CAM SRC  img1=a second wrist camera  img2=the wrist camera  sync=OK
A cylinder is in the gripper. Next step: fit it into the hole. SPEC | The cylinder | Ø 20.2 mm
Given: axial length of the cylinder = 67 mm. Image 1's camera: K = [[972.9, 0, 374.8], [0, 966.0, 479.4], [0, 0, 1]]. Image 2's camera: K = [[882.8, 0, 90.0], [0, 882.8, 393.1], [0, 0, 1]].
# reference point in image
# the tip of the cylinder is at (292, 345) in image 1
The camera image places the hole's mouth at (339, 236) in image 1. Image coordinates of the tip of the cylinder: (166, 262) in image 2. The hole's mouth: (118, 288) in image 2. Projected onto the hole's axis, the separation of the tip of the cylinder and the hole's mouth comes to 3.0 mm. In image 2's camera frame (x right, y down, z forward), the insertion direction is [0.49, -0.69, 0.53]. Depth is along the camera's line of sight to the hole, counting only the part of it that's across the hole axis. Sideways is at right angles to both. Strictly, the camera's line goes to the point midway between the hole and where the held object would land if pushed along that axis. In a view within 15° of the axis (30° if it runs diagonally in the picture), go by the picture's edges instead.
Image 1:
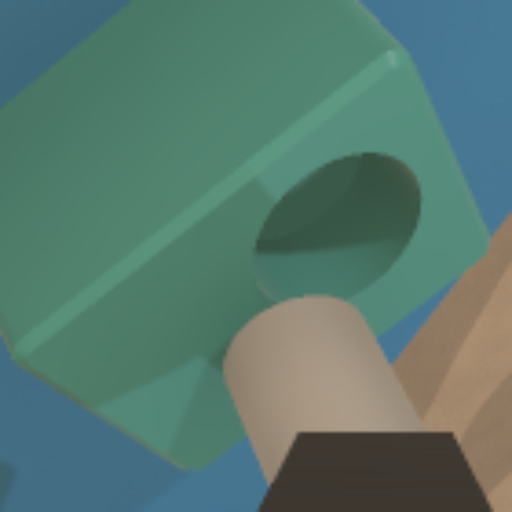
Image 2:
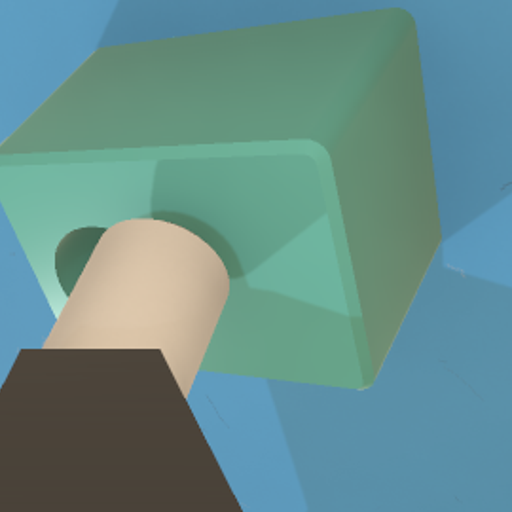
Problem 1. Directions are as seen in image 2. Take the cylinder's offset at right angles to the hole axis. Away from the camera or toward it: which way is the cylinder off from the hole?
toward
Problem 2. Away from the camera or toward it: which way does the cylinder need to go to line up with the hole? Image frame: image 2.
away
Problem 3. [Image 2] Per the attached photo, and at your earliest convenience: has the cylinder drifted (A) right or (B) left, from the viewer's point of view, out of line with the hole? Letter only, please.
A
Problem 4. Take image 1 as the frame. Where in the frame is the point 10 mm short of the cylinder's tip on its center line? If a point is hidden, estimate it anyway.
(317, 397)
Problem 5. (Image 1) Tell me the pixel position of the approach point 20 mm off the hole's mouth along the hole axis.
(421, 341)
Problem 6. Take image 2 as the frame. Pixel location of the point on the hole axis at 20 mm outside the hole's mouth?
(54, 372)
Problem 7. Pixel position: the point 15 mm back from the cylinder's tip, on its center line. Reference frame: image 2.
(130, 339)
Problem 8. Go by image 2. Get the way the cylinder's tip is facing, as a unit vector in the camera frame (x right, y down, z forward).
[0.37, -0.78, 0.51]
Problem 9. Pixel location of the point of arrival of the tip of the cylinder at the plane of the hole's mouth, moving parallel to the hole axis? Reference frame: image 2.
(175, 249)
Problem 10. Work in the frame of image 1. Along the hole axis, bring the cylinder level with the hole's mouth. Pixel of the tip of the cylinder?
(282, 330)
